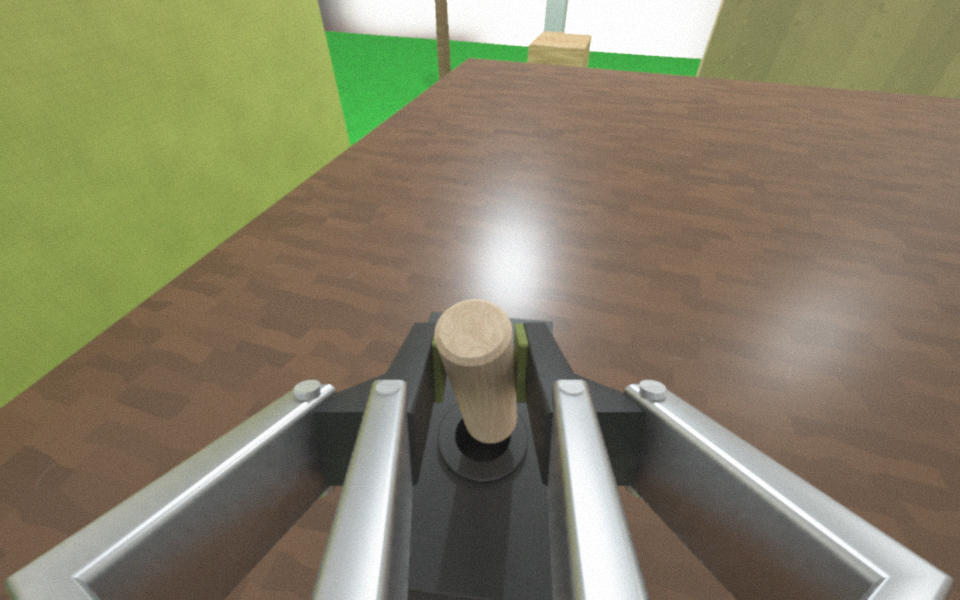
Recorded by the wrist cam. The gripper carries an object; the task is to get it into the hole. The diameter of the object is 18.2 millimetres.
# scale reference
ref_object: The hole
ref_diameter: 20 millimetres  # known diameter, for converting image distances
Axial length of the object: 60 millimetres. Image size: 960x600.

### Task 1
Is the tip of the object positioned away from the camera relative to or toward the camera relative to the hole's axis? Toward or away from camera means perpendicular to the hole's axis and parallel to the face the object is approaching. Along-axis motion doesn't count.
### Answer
Away
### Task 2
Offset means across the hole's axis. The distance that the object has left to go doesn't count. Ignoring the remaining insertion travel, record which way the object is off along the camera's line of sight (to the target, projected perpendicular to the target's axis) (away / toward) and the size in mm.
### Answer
Away, 3.0 mm
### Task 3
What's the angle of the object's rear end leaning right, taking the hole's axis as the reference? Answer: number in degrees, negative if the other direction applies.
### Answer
-5
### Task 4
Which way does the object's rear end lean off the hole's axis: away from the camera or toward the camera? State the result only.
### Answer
Toward
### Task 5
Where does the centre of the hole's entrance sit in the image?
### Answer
(482, 434)
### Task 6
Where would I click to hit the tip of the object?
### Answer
(490, 417)
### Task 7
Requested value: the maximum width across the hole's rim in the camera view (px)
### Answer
56 px
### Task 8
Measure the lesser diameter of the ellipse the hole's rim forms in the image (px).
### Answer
52 px
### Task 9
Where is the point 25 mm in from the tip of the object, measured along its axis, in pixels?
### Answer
(484, 389)
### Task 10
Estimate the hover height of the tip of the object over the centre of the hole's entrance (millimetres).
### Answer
6.4 mm
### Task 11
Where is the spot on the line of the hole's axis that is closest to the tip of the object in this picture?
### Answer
(483, 425)
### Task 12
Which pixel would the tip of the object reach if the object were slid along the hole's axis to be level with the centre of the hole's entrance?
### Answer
(490, 427)
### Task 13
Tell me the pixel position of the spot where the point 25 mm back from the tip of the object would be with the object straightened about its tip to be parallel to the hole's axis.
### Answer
(492, 375)
